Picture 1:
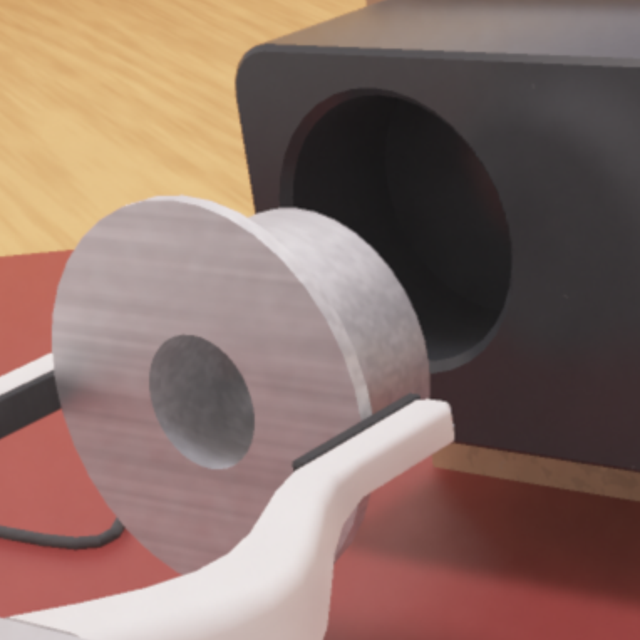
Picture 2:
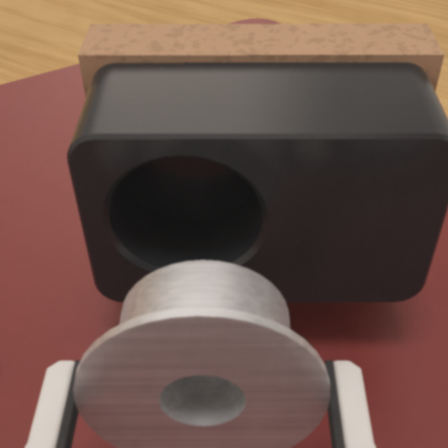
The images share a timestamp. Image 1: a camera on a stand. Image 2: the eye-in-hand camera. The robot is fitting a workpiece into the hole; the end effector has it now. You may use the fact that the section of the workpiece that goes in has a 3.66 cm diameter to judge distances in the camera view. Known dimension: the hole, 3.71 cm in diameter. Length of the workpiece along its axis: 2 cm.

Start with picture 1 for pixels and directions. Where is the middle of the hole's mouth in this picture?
(392, 233)

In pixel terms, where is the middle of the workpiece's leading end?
(313, 350)

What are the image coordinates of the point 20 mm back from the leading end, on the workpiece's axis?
(203, 401)

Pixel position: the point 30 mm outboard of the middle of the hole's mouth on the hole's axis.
(240, 305)

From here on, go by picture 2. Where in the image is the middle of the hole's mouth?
(185, 222)

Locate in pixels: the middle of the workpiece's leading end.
(205, 321)

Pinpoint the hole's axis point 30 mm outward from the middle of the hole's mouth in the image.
(177, 320)

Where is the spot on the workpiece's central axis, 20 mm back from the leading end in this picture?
(202, 399)

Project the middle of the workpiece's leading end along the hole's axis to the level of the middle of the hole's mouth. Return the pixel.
(208, 245)

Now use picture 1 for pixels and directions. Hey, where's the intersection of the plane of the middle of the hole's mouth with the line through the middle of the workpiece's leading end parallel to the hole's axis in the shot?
(431, 289)

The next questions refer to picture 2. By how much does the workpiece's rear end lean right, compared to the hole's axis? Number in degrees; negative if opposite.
0.3

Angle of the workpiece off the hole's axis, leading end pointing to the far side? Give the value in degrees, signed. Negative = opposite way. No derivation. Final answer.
2.3

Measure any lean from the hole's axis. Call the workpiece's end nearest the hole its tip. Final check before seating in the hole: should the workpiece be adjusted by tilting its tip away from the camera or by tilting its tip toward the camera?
It should be adjusted by tilting its tip 2.3° toward the camera.

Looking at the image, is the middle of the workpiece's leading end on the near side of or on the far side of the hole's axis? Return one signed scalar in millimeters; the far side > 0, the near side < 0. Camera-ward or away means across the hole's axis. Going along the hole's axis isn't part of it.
7

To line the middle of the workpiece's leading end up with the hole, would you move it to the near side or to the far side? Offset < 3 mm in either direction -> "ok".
Near side

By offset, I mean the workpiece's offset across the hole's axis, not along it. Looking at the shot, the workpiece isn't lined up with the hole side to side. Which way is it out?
Right

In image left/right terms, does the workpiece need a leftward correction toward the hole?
Yes
